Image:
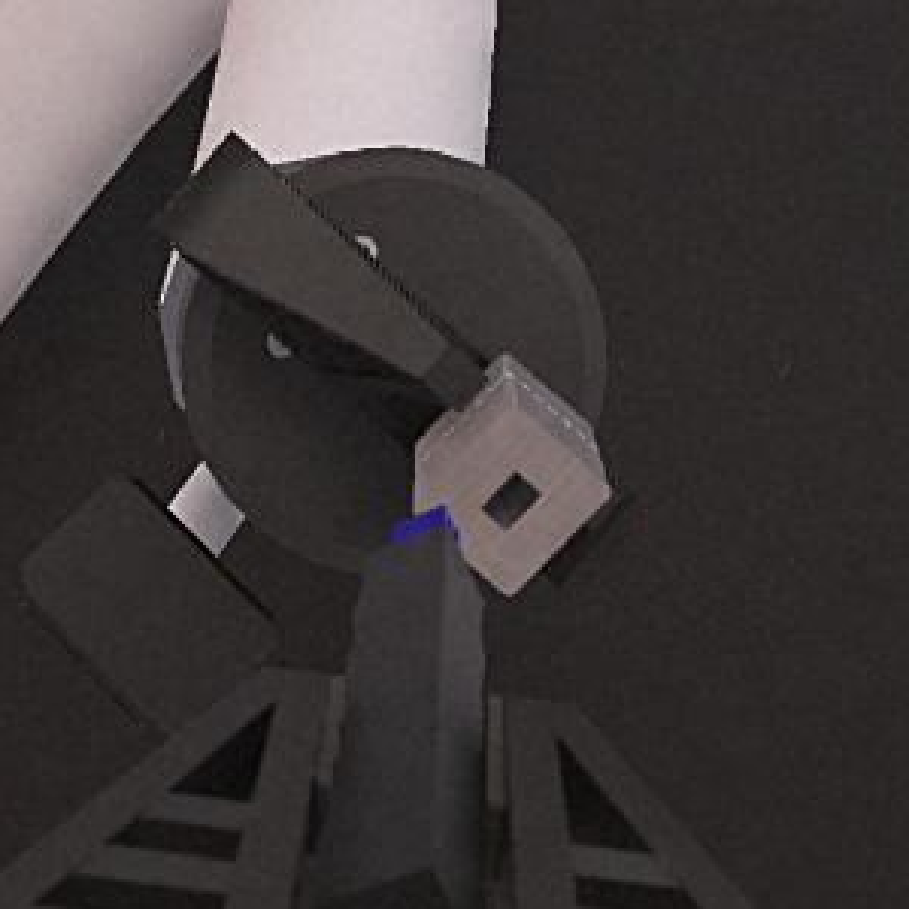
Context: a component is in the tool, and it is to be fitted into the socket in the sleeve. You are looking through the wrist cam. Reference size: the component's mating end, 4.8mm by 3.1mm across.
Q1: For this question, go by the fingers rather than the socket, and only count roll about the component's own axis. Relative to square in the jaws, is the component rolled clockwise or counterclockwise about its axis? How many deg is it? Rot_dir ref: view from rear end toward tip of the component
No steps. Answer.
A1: 30° counterclockwise
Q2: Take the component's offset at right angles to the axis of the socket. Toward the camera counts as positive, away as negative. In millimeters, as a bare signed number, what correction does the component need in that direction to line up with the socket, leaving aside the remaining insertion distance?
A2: -7
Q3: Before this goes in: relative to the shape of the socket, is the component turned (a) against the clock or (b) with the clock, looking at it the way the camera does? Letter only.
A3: b
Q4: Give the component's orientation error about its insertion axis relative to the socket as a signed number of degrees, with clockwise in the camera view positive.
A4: 24°
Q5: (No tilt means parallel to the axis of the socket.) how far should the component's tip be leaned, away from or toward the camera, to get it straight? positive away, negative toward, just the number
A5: +2°
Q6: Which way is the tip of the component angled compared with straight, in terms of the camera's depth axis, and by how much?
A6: Toward the camera, 2°
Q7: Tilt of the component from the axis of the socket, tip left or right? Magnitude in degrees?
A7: 1° right
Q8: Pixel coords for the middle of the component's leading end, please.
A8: x=426, y=528
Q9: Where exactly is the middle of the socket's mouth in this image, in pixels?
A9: x=511, y=501
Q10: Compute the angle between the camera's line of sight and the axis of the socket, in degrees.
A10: 18
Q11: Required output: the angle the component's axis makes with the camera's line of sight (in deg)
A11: 20
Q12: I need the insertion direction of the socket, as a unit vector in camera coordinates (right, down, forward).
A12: [0.08, -0.17, 0.98]
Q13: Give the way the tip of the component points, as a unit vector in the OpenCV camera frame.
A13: [0.11, -0.20, 0.97]
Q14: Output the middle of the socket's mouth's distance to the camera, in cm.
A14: 20.7 cm
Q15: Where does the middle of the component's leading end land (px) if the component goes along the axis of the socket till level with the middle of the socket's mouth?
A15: x=427, y=436
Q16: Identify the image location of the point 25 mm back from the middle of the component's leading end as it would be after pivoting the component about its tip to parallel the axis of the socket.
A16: x=425, y=632
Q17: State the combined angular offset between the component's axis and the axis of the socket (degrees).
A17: 2
